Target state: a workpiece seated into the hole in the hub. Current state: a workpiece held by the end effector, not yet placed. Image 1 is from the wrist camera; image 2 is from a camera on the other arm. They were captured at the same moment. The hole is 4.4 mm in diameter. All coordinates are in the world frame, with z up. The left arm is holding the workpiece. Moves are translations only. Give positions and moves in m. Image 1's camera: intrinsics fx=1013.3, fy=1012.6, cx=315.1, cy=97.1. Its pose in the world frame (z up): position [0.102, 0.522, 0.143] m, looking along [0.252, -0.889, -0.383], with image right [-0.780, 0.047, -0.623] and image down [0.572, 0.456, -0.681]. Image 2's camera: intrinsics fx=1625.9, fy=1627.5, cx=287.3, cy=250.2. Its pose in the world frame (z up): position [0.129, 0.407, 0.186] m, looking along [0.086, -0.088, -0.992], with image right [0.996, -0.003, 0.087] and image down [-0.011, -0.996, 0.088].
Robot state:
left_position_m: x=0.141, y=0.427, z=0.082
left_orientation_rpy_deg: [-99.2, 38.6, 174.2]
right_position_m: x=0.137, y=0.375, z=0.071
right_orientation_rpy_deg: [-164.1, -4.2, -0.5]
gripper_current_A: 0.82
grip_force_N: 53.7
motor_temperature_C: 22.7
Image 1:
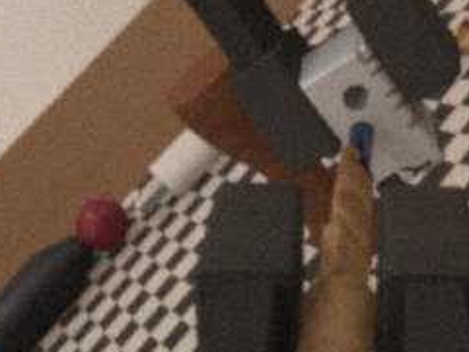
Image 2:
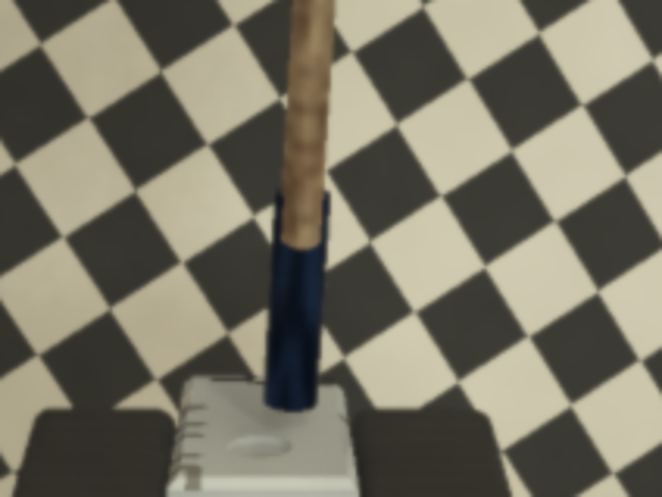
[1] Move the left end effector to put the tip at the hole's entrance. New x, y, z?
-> x=0.139, y=0.425, z=0.086
